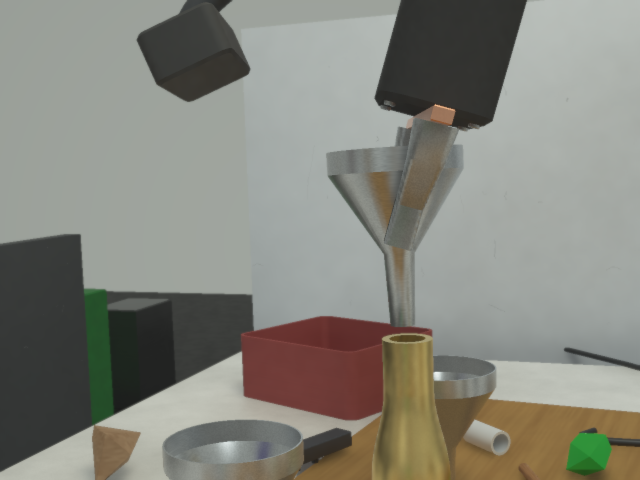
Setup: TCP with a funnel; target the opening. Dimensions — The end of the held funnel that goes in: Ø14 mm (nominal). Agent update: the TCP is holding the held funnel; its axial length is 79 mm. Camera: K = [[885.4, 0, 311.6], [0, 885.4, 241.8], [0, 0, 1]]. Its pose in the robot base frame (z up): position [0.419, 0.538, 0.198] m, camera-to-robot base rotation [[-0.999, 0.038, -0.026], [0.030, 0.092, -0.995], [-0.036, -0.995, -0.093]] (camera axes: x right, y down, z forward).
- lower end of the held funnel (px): [402, 325]
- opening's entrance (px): [407, 338]
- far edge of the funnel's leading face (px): [402, 323]
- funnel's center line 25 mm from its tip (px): [400, 269]
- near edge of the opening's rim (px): [407, 342]
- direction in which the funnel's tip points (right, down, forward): [0.06, 1.00, 0.06]
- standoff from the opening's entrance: 5.8 mm
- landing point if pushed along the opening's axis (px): [403, 337]

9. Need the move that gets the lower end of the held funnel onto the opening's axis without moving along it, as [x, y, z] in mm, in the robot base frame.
[-1.6, 2.1, 0.0]

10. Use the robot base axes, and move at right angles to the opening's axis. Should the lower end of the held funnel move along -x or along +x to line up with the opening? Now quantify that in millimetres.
-x, 1.6 mm

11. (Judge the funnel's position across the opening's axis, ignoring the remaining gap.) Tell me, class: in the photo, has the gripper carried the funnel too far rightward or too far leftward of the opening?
It has carried it too far leftward.

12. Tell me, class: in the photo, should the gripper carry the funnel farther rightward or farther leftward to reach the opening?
It should carry it farther rightward.

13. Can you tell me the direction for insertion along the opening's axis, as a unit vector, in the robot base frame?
[0.00, 0.00, -1.00]

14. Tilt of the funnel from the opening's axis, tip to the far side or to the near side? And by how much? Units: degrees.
near side, 2°
